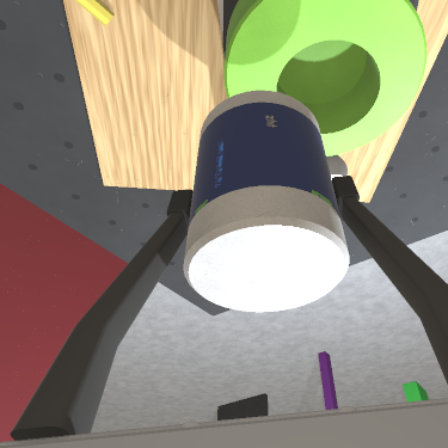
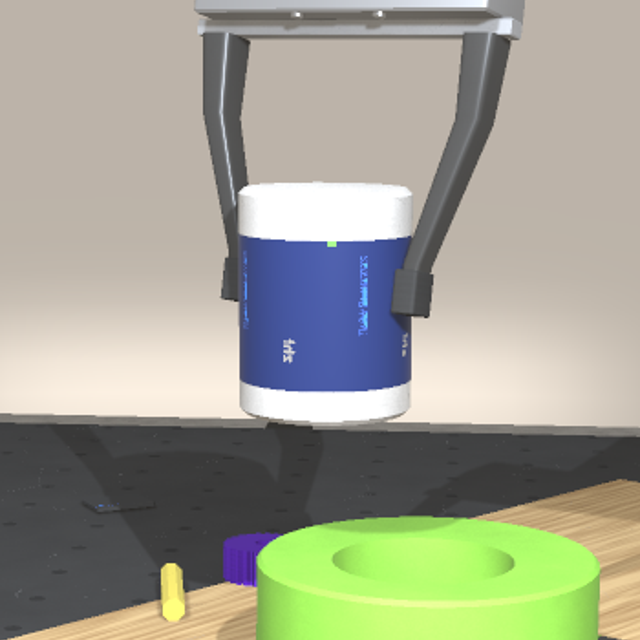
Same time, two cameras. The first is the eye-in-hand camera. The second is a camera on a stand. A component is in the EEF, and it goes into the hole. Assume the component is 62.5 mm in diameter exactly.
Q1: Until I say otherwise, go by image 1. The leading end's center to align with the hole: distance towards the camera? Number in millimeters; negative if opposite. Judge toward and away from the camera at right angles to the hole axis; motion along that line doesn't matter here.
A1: -8.9
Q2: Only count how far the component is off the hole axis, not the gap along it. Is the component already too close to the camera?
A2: Yes
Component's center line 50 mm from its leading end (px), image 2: (325, 274)
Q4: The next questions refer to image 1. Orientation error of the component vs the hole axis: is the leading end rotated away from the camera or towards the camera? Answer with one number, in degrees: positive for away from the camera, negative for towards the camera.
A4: -0.6
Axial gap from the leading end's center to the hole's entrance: 49.4 mm
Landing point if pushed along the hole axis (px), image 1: (258, 92)
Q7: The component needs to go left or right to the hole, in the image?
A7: Right
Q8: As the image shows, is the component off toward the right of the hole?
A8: No
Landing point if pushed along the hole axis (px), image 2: (323, 542)
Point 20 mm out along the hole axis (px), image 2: (424, 505)
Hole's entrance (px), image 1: (328, 91)
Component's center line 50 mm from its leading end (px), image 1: (264, 212)
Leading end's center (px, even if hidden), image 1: (260, 141)
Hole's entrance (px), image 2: (423, 560)
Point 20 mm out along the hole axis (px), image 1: (333, 109)
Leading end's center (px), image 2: (325, 410)
